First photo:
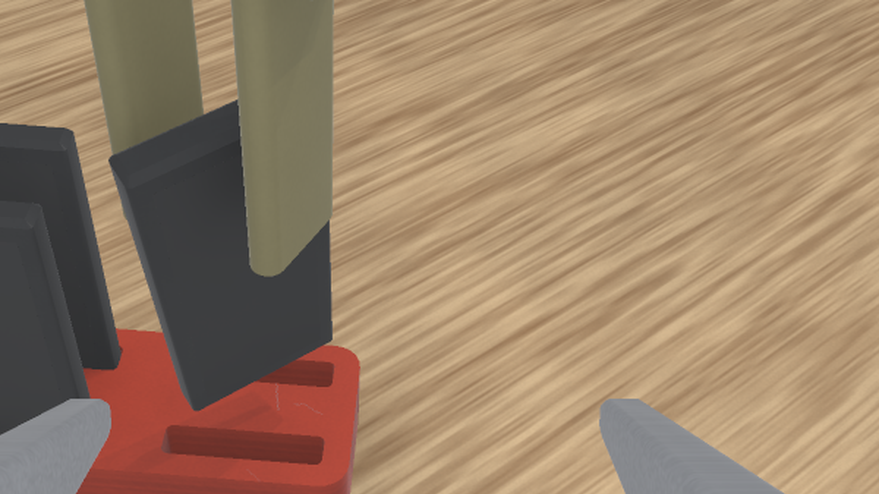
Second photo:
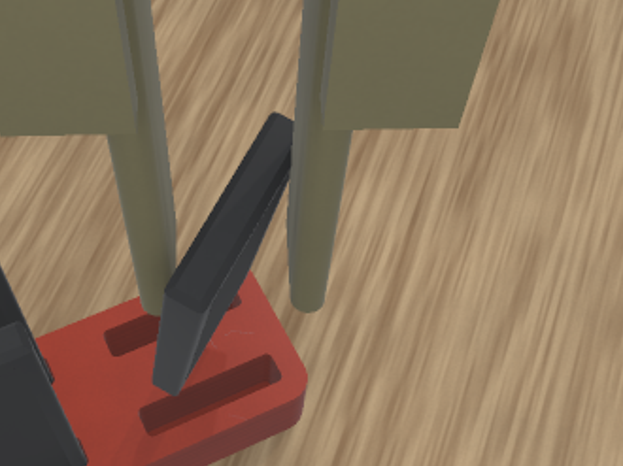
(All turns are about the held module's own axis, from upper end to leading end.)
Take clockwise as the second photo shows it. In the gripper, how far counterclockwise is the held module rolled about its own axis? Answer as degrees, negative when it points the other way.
-30
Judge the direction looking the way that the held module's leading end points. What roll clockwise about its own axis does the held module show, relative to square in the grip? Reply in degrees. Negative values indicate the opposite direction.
30
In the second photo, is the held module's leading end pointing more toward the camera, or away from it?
away
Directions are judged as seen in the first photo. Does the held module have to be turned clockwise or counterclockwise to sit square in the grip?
counterclockwise
